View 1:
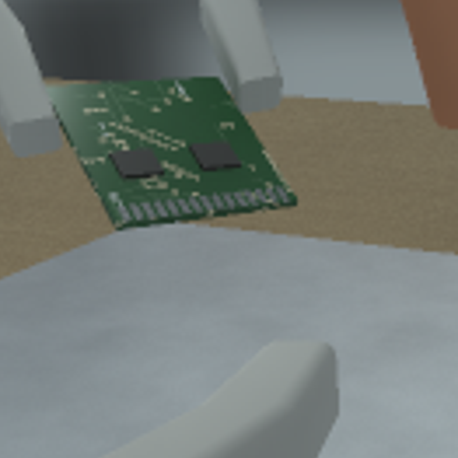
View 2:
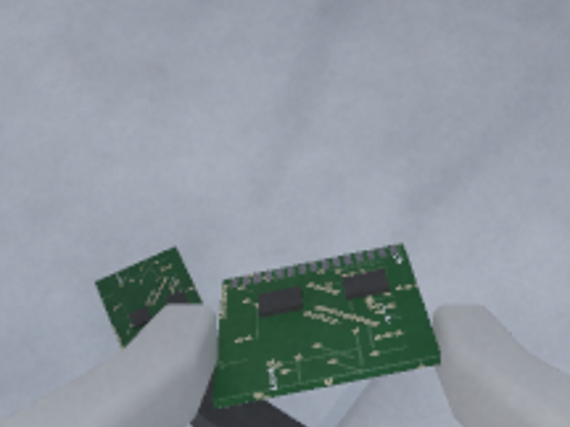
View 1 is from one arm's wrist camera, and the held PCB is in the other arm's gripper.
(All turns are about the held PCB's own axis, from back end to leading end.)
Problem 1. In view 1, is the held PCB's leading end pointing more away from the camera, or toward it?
Toward
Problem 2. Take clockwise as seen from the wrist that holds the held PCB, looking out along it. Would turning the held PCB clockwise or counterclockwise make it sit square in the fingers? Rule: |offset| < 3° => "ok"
Clockwise
